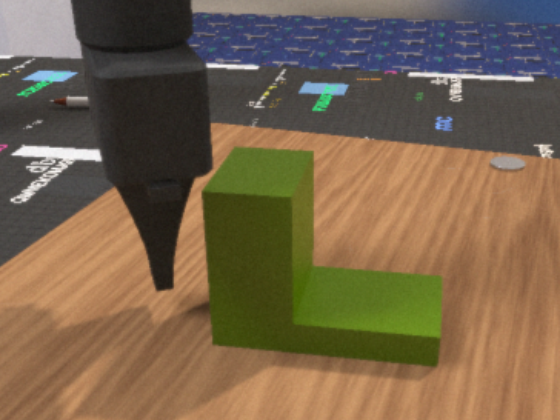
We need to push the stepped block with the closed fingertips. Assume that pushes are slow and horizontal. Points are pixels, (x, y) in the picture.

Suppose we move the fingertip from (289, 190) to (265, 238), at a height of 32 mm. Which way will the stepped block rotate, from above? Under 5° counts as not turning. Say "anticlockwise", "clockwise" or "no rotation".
anticlockwise

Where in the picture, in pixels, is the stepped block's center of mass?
(291, 264)
